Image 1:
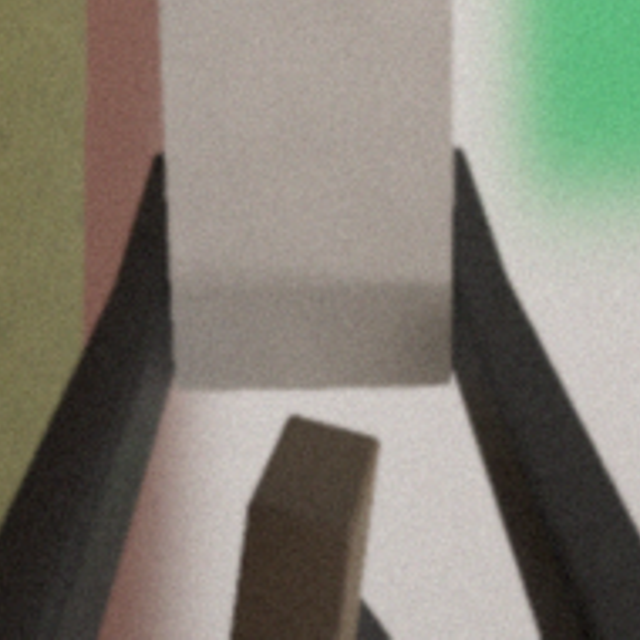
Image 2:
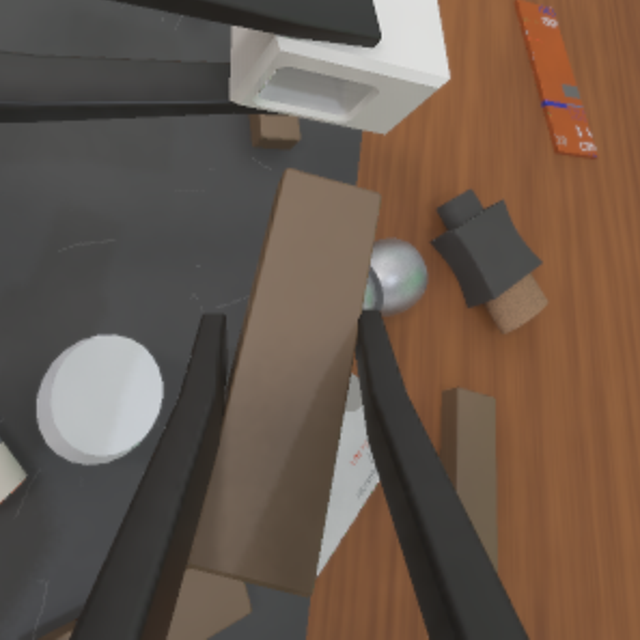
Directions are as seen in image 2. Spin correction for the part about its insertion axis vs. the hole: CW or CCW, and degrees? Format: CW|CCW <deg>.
CW 14.3
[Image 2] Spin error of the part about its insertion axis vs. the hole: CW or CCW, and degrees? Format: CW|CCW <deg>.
CCW 14.3
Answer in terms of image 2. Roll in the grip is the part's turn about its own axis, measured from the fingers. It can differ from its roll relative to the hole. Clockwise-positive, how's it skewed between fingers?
+9.5°
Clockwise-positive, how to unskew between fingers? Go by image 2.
-9.5°
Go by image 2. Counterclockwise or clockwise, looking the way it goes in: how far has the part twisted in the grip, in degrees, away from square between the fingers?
clockwise, 9.5 degrees
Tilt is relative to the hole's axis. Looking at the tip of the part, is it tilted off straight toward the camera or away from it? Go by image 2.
Toward
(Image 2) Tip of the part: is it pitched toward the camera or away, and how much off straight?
Toward, 2.7°
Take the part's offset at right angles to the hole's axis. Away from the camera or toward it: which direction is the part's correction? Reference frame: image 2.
Away from the camera.
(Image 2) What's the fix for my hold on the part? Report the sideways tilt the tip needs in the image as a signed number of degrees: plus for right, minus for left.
-14.1°
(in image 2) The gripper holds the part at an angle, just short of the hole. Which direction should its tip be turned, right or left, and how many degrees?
Left, 14.1 degrees
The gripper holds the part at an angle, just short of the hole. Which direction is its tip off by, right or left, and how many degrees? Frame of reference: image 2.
Right, 14.1 degrees
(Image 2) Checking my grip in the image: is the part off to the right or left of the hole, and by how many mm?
Right, 2.2 mm
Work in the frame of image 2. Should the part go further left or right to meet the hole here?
left
